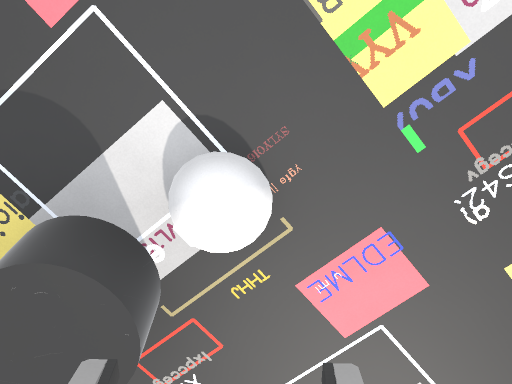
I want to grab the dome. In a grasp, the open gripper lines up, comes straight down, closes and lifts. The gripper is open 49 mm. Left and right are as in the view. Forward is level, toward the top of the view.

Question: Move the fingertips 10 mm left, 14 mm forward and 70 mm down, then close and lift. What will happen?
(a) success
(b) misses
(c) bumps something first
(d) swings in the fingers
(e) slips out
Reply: e
